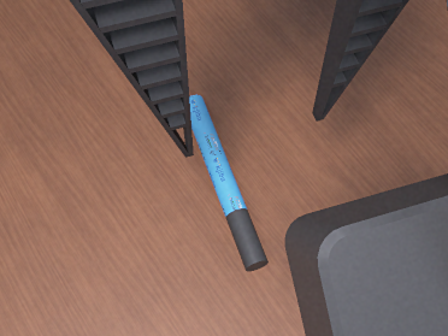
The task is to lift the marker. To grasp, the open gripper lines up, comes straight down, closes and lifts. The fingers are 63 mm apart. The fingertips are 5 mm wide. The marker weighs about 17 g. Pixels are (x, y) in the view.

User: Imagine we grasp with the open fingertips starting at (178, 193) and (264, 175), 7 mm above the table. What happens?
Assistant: It's held firmly, and lifts cleanly.
